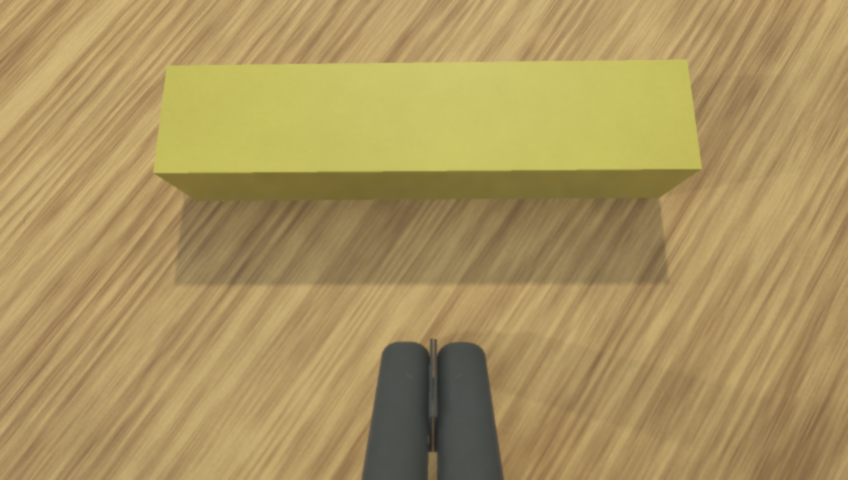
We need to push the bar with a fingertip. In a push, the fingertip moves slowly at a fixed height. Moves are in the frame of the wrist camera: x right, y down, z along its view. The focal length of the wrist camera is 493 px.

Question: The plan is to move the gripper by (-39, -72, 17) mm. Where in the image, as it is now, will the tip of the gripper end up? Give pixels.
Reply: (292, 86)

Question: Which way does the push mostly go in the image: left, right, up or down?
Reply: up

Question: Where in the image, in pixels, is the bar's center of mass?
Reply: (425, 135)

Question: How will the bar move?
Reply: It slides, and turns clockwise by about 30° (seen from above).
